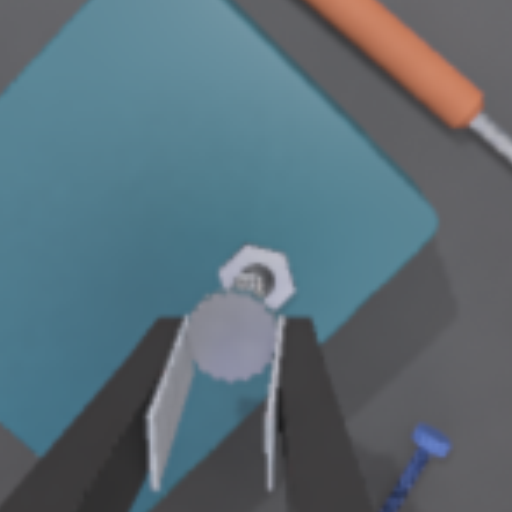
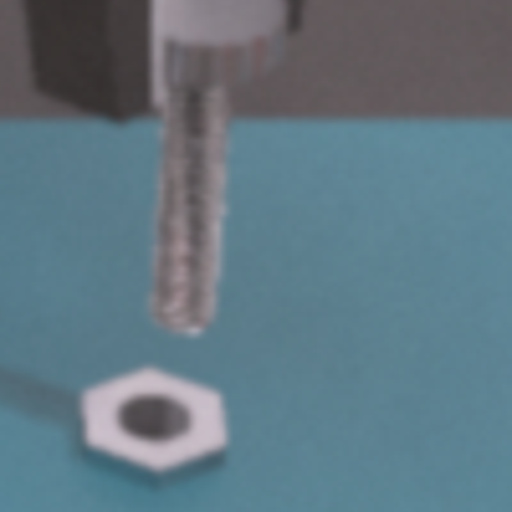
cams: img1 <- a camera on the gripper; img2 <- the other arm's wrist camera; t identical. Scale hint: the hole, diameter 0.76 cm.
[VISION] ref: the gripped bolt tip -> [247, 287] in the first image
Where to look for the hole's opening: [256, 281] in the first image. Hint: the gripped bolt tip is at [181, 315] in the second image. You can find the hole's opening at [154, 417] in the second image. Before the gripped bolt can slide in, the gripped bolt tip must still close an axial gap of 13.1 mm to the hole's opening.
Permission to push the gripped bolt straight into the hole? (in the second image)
No. Shift the gripped bolt 0.002 m left. Then guide it straight in.
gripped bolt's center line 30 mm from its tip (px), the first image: [233, 330]
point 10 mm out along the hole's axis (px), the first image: [253, 293]
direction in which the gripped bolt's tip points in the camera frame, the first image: [0.00, -0.22, 0.98]
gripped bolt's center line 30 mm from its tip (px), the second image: [201, 43]
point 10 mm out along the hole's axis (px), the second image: [158, 336]
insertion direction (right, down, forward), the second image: [0.05, 0.85, 0.53]
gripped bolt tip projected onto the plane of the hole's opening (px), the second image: [175, 422]
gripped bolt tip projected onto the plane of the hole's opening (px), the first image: [252, 272]

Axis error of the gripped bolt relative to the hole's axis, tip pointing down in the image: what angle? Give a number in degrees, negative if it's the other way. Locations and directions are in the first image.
0
